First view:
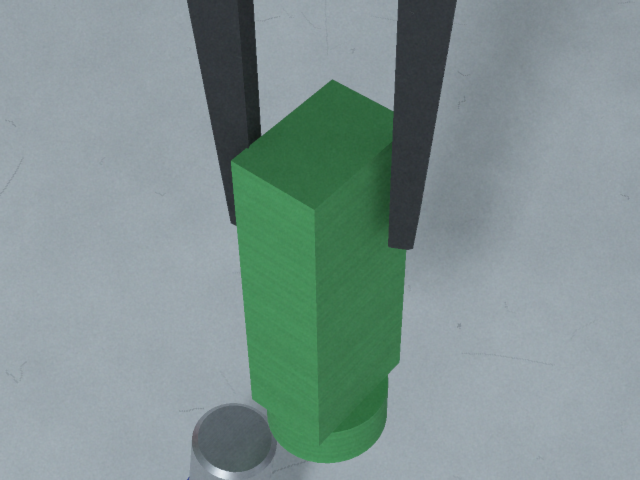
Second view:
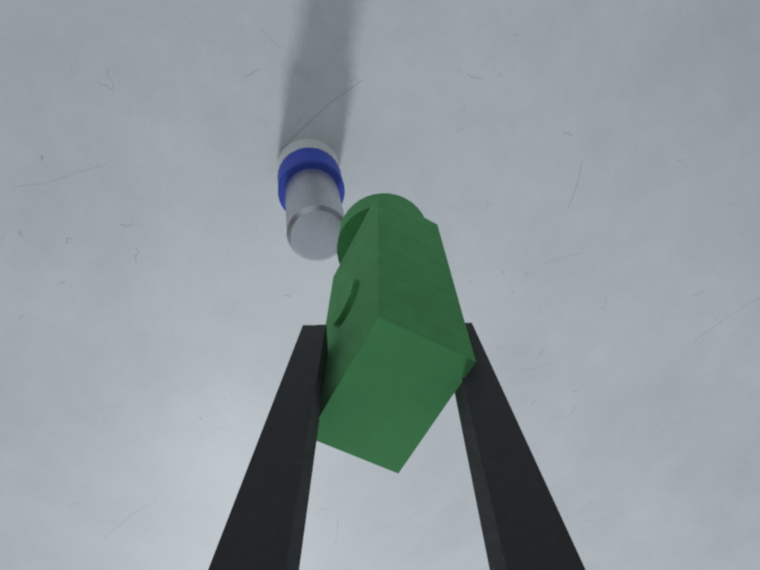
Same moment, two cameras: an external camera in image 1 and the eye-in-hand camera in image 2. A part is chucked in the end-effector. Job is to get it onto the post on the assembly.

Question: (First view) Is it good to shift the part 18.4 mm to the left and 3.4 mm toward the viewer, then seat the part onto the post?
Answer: No. Swing the part's tail end 8° to the right and 6° toward the viewer, pivoting on its leading end. Then make that move, and push it straight on.

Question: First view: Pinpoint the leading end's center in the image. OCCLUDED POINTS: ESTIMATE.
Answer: (327, 412)

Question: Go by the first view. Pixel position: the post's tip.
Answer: (234, 438)

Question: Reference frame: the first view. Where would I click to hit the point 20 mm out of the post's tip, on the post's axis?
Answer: (240, 394)

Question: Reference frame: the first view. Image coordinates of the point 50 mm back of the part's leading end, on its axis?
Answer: (325, 254)

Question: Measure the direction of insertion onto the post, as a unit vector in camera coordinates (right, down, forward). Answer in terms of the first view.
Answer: [-0.11, 0.58, 0.81]

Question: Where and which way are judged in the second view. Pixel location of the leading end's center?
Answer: (383, 236)

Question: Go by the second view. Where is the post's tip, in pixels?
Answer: (317, 235)

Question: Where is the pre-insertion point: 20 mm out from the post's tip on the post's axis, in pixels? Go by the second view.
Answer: (322, 266)

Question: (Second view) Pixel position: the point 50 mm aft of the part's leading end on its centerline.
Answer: (386, 319)

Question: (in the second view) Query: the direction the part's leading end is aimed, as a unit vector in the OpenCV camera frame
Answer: [-0.01, -0.43, 0.90]

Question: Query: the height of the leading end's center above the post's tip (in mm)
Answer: 12.8 mm

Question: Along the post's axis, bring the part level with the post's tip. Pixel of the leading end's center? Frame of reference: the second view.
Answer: (377, 218)

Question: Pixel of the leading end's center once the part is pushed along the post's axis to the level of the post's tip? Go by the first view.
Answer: (320, 439)

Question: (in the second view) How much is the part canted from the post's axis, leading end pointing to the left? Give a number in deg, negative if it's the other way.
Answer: -7
